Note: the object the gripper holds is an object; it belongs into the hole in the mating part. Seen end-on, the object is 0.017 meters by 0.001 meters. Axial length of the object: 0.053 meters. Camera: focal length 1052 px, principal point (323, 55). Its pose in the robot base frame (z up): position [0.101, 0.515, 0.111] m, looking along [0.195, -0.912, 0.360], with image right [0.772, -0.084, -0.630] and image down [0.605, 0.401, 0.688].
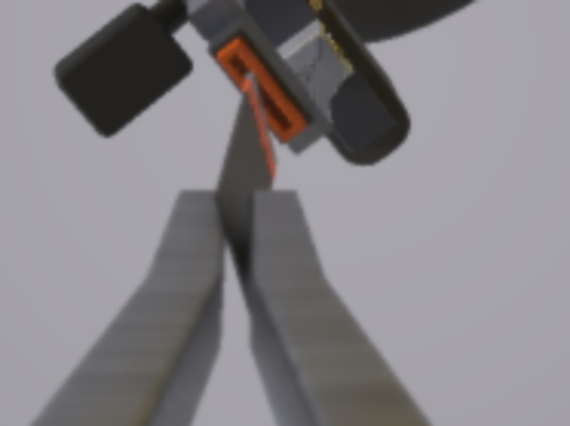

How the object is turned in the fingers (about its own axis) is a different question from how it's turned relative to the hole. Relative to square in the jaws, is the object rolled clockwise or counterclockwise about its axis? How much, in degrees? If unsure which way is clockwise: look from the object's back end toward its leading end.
Counterclockwise, 15 degrees
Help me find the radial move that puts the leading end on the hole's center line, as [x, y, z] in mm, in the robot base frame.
[0.4, 0.1, 0.3]
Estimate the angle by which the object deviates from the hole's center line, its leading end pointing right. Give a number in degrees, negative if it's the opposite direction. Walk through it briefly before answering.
Leading end at (262, 117)
50 mm back along its center line: (235, 246)
If it were straight, that would be at (267, 224)
The difference has a component of 32.8 px left
At about 7.65 px/mm, that's 32.8 / 7.65 = 4.3 mm
Its back end leans asin(4.3 / 50) = 5° that way, so its leading end points right
Answer: 5
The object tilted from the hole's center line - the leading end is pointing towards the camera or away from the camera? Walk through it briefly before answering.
If it were straight, the object would be seen about 16° from end-on
It's seen about 20° from end-on
Its back end leans 20 - 16 = 4° away from the camera, so its leading end points towards the camera
Answer: Towards
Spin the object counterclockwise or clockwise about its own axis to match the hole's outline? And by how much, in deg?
Counterclockwise, 22 degrees
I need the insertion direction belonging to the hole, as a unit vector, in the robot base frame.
[0.00, -0.97, 0.24]
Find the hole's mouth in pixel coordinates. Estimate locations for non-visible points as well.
(261, 93)
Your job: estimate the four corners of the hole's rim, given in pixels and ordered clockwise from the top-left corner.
(228, 60), (237, 54), (294, 126), (285, 132)
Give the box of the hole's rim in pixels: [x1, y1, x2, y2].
[228, 54, 294, 132]
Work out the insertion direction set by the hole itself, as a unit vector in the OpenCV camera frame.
[-0.07, -0.22, 0.97]
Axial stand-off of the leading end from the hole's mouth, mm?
17.6 mm
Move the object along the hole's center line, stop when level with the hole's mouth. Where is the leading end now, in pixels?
(261, 91)
